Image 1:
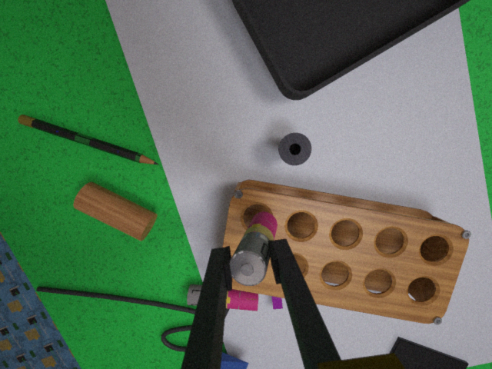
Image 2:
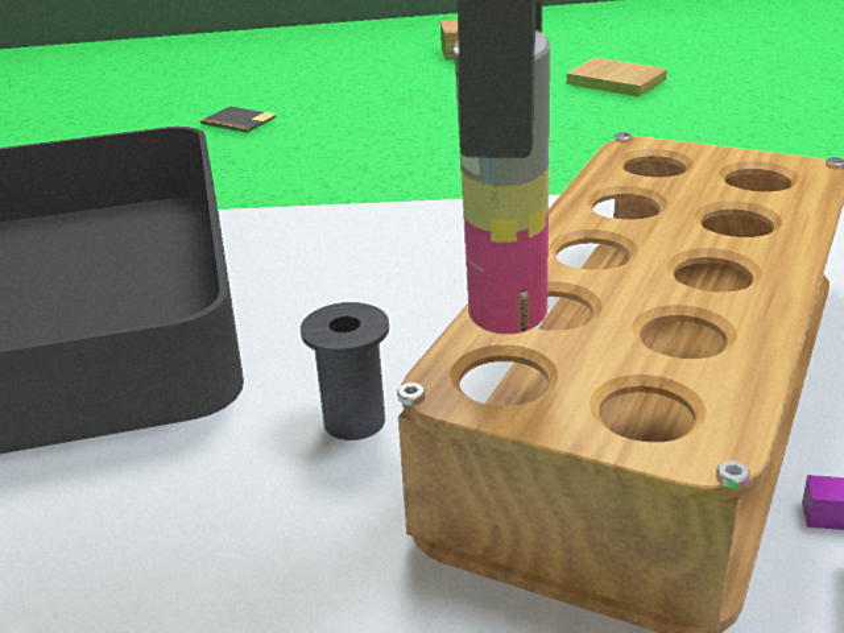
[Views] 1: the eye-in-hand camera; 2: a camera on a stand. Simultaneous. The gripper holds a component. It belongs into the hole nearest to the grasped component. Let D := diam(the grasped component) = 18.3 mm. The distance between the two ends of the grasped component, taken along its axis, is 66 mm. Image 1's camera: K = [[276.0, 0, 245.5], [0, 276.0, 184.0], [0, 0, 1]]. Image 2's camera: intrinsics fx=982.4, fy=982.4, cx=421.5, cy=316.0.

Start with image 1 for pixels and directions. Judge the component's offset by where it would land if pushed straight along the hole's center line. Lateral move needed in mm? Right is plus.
-5 mm

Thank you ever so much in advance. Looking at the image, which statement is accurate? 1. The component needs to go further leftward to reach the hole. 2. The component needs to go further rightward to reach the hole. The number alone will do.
1

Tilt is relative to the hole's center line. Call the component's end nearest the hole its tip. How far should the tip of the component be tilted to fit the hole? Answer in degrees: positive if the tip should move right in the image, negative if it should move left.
-8°

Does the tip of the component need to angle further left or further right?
Further left
